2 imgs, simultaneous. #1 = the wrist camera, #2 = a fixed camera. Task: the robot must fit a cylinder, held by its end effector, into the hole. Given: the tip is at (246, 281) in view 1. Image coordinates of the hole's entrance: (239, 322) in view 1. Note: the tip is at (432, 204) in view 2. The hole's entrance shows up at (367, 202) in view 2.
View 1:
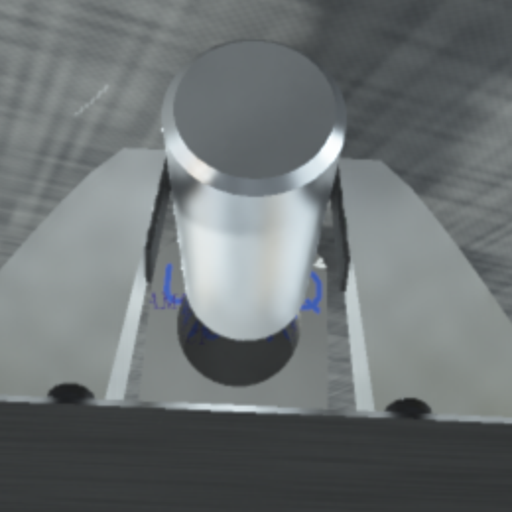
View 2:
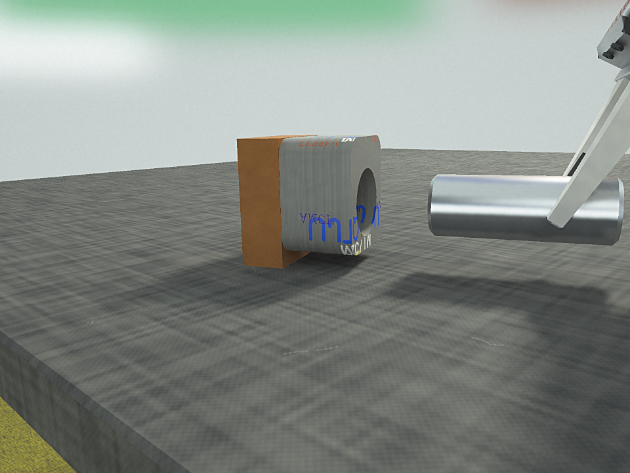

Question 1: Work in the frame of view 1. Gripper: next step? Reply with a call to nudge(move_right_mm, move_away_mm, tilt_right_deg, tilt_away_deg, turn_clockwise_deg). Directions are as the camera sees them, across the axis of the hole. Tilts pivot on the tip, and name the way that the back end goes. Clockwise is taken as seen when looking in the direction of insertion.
nudge(-1.4, 0.1, 0, 0, 0)
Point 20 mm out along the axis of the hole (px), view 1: (239, 299)
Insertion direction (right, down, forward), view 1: [-0.04, 0.55, 0.84]
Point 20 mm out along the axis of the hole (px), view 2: (405, 203)
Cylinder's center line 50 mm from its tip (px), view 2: (542, 208)
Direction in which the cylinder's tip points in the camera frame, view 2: [-0.92, -0.06, 0.38]
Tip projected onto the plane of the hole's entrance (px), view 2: (366, 202)
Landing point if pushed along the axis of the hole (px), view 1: (244, 322)
